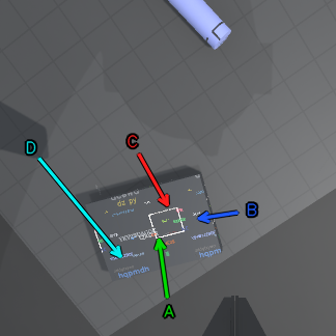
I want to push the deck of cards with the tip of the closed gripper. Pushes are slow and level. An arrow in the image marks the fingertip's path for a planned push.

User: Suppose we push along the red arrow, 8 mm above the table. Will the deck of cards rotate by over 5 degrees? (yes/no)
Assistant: yes
